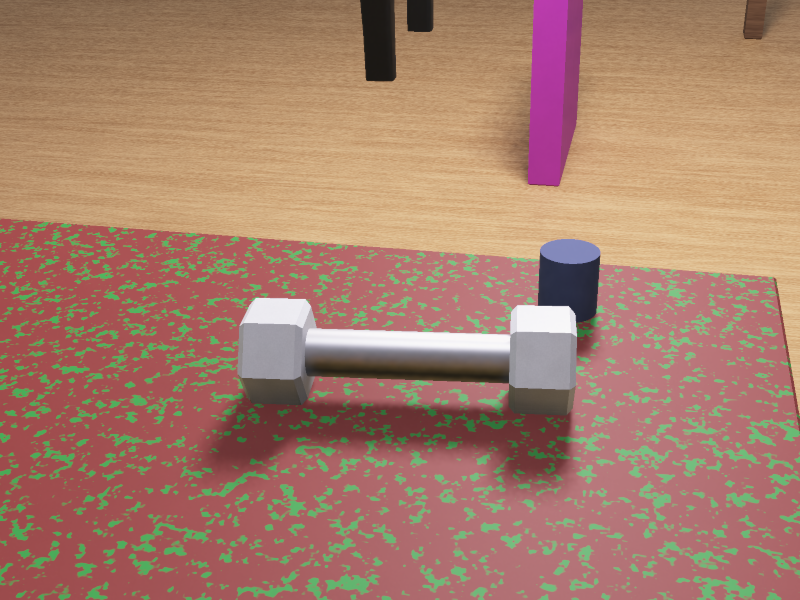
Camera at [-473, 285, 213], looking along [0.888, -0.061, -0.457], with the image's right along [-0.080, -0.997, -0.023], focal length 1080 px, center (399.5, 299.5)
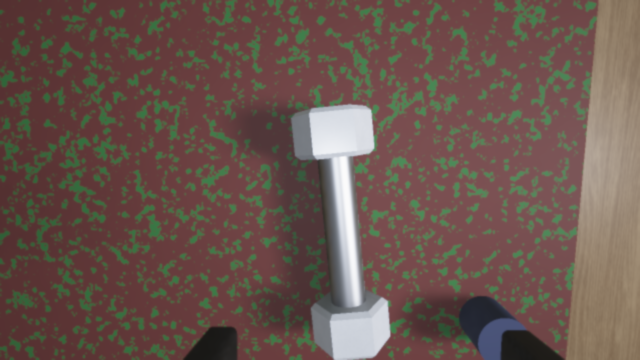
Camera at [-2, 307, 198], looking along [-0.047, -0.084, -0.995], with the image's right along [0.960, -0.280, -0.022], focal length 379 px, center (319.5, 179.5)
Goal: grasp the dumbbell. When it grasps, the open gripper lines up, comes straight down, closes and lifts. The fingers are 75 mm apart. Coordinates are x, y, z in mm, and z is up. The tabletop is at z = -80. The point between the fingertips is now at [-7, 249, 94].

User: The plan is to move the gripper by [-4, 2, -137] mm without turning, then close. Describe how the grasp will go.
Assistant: The fingers miss it, and close on air.

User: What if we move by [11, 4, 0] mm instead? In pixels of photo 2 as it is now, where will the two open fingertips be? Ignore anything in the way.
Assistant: [269, 322] and [535, 325]
